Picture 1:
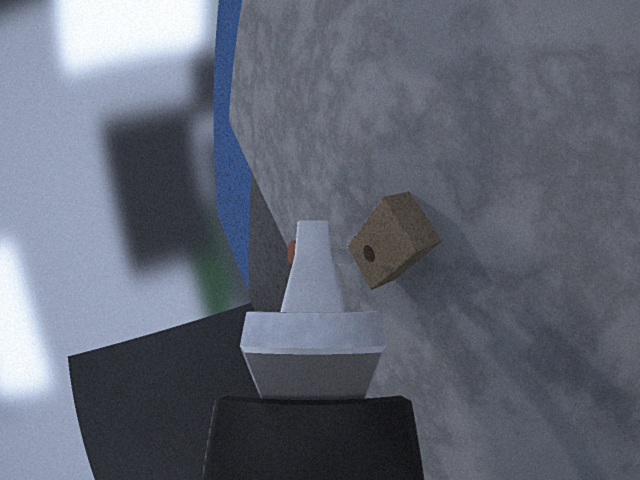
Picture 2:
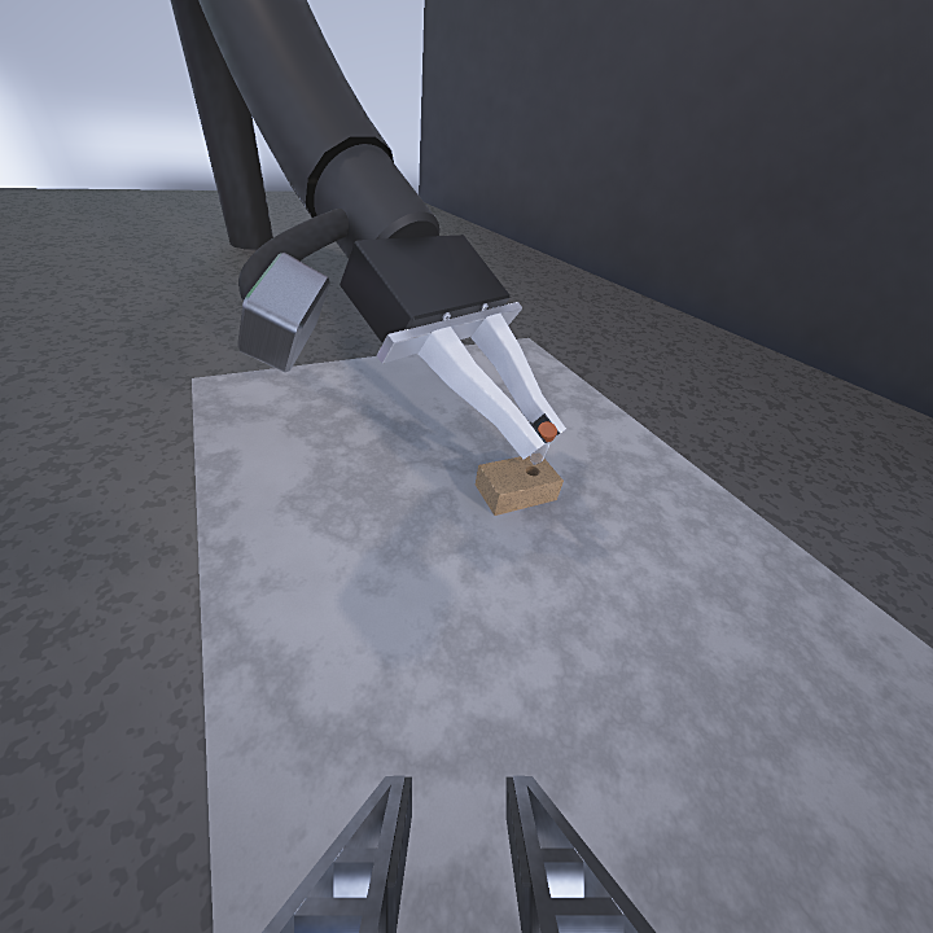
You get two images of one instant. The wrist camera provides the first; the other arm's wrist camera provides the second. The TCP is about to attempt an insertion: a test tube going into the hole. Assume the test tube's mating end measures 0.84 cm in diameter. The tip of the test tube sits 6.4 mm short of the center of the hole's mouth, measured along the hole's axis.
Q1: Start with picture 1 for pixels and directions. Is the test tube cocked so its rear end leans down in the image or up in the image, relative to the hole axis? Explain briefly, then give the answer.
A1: Tip at x=359, y=257
30 mm back along its center line: x=306, y=253
If it were straight, that would be at x=308, y=274
The difference has a component of 21.1 px up in the image
At about 2.17 px/mm, that's 21.1 / 2.17 = 9.7 mm
Its rear end leans asin(9.7 / 30) = 19° that way, so its tip points down in the image
=> Up
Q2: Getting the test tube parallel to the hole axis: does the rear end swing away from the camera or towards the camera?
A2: Away
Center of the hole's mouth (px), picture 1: x=369, y=253
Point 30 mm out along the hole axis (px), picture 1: x=319, y=271
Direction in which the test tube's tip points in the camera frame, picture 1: [0.89, 0.09, 0.44]
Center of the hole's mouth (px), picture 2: x=532, y=470
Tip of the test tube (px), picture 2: x=534, y=463
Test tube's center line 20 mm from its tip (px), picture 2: x=541, y=446
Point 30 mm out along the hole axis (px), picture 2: x=543, y=433
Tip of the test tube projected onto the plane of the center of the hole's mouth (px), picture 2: x=531, y=471
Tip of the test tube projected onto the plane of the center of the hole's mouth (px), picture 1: x=369, y=253
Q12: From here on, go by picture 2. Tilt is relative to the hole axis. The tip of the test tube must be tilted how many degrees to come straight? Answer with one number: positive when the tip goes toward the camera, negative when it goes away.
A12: +19°
